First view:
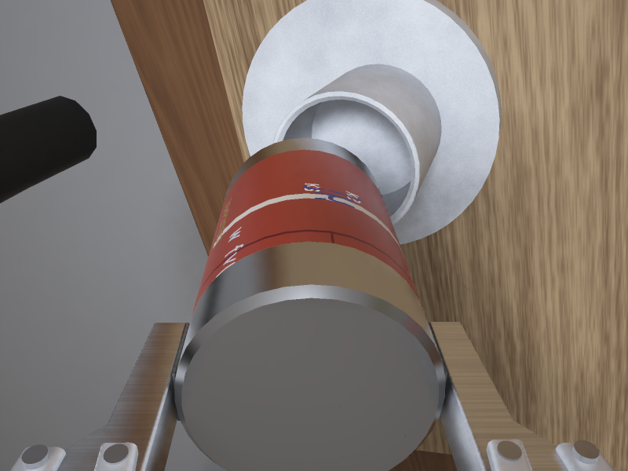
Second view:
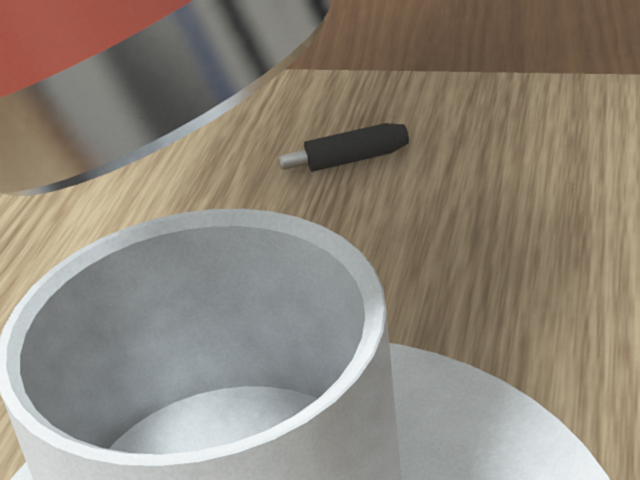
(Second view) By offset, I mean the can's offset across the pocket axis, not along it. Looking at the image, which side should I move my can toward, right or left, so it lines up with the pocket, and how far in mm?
Left, 3 mm
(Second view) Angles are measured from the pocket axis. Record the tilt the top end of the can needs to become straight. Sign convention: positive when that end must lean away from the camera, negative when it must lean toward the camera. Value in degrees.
-13°
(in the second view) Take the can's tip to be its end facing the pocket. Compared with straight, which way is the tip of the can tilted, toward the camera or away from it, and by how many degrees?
Toward the camera, 13°
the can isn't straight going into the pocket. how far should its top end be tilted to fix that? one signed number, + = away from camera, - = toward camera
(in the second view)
-13°
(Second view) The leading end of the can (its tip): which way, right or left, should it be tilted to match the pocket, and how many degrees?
Left, 17°
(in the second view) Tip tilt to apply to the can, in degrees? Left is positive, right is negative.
+17°
